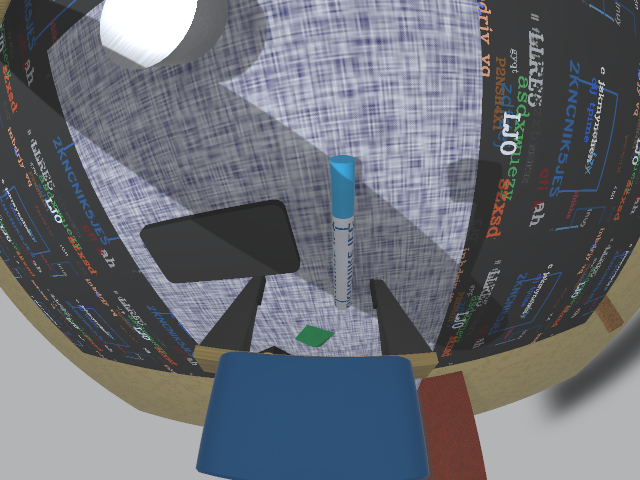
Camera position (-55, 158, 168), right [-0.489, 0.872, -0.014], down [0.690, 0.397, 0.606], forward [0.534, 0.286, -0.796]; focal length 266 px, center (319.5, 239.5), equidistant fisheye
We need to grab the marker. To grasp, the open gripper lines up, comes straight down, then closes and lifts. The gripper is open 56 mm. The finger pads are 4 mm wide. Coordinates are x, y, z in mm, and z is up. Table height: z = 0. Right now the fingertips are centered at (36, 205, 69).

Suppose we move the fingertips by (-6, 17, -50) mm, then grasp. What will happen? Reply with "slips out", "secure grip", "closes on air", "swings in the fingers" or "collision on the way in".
closes on air

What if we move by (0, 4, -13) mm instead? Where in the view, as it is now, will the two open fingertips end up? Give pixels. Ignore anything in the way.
(276, 264) and (372, 267)

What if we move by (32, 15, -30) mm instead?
(275, 283) and (354, 285)
